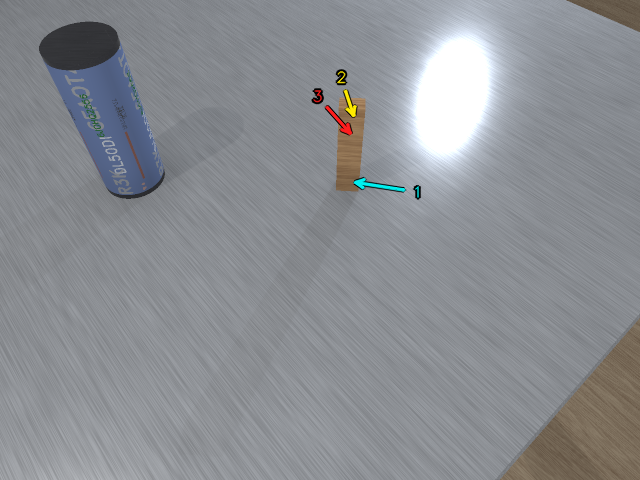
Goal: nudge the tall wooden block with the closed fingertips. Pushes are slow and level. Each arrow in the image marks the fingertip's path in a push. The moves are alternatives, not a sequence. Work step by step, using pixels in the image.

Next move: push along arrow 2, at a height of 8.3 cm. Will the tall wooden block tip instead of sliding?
Center of mass: (349, 148)
Path: (345, 91) to (353, 115)
The push is 8.3 cm up, and the edge of the base is 0.7 cm past the center of mass.
Tipping takes table friction over about 0.1, and most tables have more.
Answer: Yes

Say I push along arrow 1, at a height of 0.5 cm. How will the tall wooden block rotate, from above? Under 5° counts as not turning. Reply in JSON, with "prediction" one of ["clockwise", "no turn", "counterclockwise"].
Center of mass: (349, 148)
Path: (403, 189) to (355, 182)
The line of the push goes through the center of mass.
That leaves almost no lever to turn it.
Answer: {"prediction": "no turn"}
